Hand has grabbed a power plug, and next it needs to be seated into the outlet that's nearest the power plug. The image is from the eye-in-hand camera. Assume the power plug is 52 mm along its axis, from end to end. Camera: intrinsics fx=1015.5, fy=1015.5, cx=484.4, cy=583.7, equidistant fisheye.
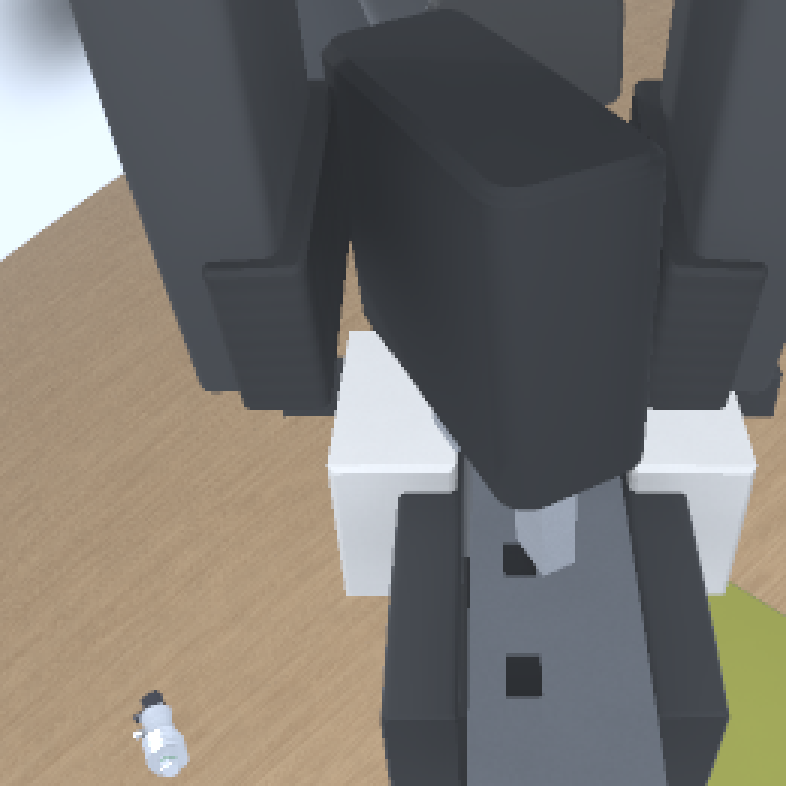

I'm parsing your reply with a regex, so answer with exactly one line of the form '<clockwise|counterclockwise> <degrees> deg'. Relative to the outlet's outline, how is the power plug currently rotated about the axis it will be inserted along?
counterclockwise 27 deg
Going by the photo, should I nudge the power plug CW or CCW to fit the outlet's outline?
Nudge it 27° CW.
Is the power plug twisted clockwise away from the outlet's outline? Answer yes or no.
No
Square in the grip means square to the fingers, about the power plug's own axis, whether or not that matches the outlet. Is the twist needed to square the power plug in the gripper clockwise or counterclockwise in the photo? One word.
clockwise
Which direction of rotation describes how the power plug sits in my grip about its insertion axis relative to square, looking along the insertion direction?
Counterclockwise
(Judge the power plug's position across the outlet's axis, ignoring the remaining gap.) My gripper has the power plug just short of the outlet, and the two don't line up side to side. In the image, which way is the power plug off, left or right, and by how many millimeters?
Left, 3.2 mm
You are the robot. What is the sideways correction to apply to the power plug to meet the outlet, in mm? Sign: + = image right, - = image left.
+3.2 mm
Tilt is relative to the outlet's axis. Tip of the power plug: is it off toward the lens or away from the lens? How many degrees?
Away from the lens, 9°
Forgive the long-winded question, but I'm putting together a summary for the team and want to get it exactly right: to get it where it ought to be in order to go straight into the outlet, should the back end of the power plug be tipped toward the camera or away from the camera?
Away
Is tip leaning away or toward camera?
away
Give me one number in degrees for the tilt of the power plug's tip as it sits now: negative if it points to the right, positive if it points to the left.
-3°
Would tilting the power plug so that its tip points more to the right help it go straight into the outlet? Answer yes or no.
no
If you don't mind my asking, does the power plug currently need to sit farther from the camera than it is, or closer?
farther
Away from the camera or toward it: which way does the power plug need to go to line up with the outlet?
away
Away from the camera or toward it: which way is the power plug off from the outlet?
toward
